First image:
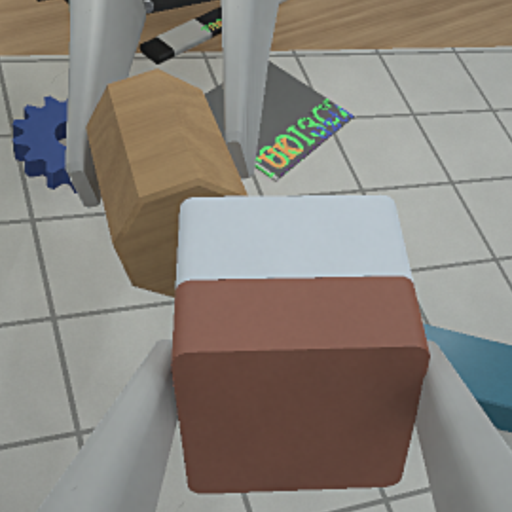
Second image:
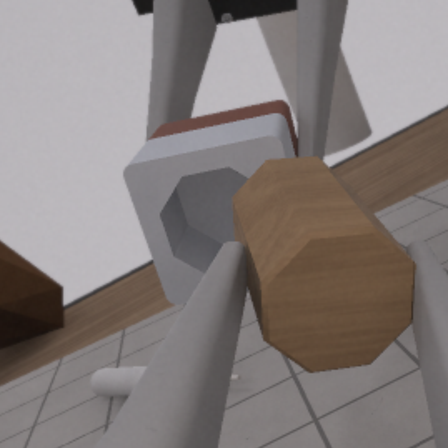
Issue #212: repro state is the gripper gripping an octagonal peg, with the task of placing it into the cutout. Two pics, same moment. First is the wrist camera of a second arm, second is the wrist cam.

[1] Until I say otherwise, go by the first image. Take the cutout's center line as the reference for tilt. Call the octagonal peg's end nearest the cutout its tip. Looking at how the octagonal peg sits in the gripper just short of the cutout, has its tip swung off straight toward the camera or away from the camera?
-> Its tip has swung 2° toward the camera.
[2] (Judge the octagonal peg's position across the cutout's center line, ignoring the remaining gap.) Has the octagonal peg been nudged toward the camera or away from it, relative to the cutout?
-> Toward it
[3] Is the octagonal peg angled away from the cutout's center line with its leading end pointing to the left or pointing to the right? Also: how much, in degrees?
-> right, 13°
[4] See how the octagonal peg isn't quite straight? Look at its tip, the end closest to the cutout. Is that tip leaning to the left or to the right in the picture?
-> Right
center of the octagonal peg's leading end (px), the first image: (190, 245)
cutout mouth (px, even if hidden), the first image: (286, 276)
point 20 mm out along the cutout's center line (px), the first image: (282, 216)
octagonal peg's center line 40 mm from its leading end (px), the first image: (157, 144)
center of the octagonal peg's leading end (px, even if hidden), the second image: (292, 214)
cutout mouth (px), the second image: (221, 224)
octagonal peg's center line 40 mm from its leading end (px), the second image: (331, 285)
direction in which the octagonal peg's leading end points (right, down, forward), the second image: [-0.24, -0.39, 0.89]
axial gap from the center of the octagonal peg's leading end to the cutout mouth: 8 mm
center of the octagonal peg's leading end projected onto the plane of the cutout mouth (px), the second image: (294, 202)
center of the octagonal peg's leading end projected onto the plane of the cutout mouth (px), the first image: (189, 271)
